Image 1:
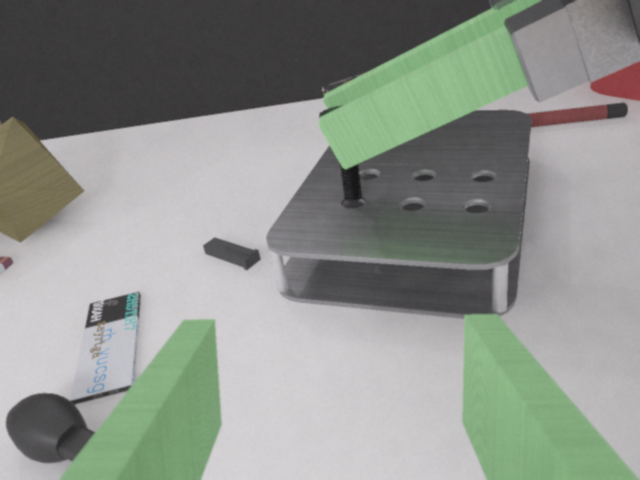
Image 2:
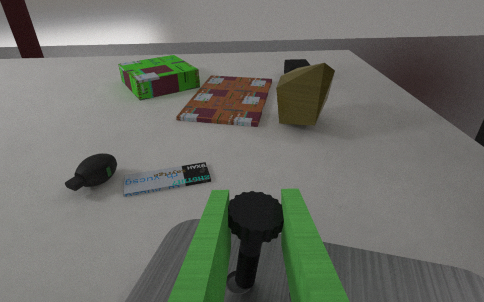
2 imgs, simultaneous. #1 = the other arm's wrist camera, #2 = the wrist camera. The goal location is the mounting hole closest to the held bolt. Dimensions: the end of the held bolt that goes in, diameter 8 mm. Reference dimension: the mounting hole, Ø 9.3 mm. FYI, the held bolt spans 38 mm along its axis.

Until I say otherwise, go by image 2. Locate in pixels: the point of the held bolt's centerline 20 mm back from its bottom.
[250, 246]
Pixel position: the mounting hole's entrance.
[238, 281]
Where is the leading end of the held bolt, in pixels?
[244, 280]
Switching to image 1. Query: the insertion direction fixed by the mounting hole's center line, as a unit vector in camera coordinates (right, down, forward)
[0.15, 0.83, 0.54]
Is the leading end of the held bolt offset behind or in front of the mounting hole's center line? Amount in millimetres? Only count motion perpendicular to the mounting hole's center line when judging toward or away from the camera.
behind, 2 mm
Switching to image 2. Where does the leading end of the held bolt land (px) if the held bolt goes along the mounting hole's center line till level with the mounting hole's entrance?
[244, 281]
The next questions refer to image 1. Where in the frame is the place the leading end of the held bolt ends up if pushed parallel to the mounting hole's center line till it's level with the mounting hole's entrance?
[353, 199]
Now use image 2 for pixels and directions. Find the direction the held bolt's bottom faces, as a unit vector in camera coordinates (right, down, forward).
[-0.10, 0.84, 0.53]
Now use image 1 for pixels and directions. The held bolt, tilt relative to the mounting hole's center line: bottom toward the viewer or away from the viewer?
toward
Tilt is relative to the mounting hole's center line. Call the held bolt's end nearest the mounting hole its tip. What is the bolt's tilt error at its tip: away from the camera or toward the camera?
The tip is off by 6° toward the camera.
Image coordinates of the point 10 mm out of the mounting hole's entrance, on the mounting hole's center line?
[350, 181]
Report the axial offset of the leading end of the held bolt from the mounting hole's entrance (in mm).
1 mm
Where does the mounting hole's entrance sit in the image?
[353, 202]
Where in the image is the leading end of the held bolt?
[353, 198]
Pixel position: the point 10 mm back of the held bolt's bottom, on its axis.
[350, 176]
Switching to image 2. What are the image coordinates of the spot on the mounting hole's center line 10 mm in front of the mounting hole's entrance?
[238, 265]
